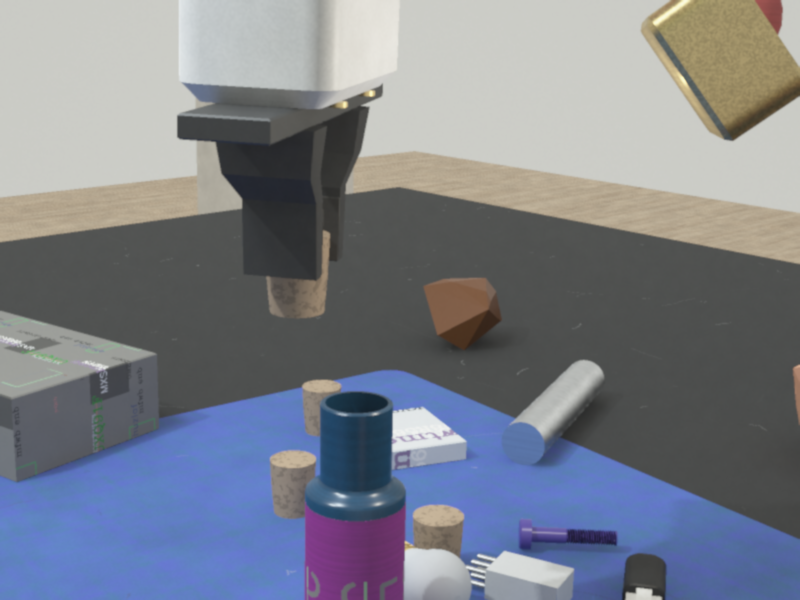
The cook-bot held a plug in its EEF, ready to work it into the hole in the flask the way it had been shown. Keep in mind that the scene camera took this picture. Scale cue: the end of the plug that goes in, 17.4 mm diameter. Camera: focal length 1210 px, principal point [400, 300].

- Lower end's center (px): [297, 310]
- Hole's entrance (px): [356, 402]
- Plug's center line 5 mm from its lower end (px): [297, 293]
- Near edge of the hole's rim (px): [357, 413]
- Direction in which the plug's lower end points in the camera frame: [-0.02, 0.97, 0.26]
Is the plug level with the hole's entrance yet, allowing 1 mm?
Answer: No
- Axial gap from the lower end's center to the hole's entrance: 27.0 mm
